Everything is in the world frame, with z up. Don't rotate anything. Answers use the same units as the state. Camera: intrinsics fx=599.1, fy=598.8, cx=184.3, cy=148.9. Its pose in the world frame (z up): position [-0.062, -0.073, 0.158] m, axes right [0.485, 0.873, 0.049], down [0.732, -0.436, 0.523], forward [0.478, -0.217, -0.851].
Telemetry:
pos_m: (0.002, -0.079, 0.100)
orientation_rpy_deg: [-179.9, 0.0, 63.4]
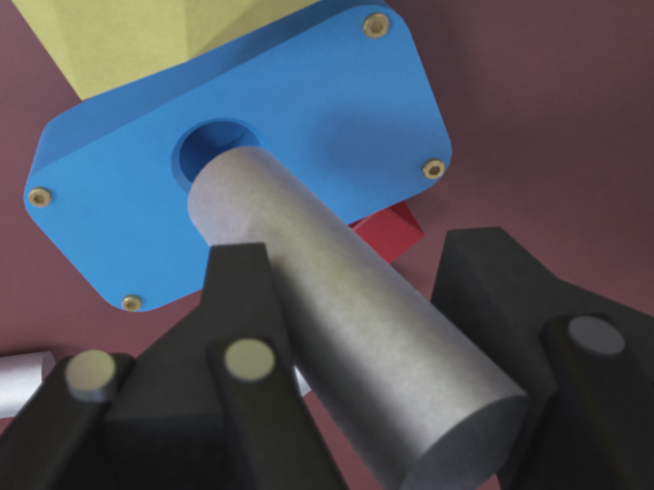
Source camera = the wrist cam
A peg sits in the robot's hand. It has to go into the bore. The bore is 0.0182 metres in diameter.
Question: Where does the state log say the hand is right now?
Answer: (0.002, -0.079, 0.100)
